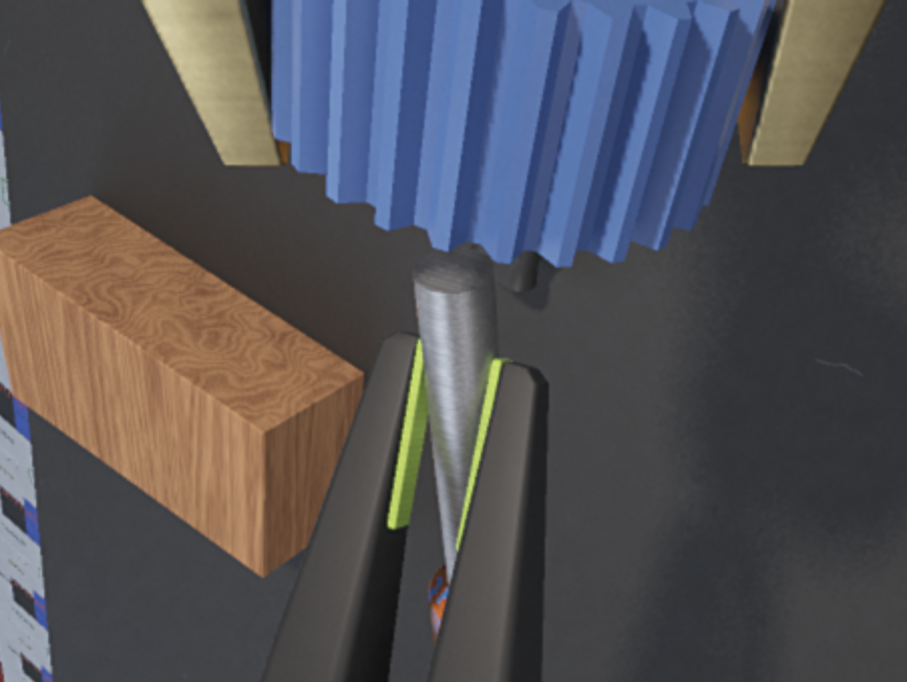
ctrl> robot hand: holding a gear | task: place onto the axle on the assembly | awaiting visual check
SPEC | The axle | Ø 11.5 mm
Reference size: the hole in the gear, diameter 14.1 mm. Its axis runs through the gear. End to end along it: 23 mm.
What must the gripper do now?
Tilt the gear's tail end 12° to the left, pivoting on its leading end. Move the gear 6.5 mm to the left and 14.0 mm further from the camera. Then guide it straight on.
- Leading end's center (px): (497, 132)
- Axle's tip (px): (453, 270)
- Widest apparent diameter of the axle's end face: 82 px
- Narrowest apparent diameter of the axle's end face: 46 px
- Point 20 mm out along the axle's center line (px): (442, 122)
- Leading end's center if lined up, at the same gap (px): (438, 79)
